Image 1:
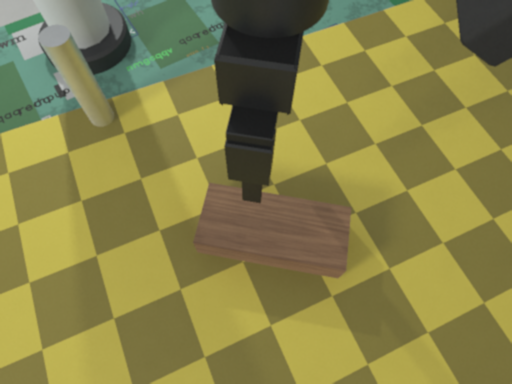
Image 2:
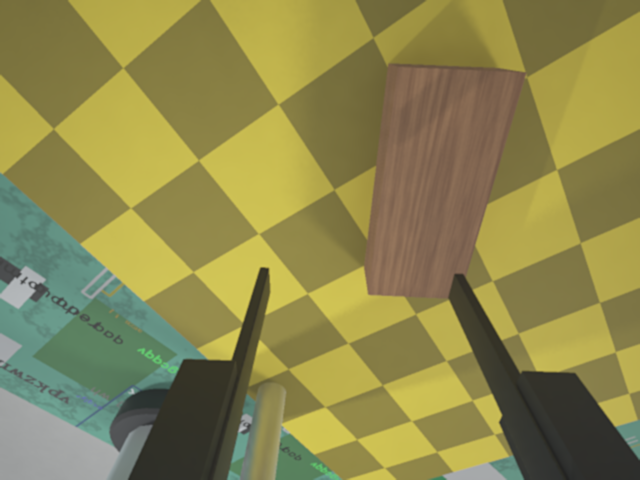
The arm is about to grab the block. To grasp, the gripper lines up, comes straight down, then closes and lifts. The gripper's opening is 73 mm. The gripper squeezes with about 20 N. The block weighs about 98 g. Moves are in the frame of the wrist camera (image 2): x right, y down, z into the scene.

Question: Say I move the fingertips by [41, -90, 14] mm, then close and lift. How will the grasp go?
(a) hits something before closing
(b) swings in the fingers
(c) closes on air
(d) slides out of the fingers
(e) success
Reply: e

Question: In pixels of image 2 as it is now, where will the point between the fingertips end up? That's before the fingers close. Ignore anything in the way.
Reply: [448, 76]
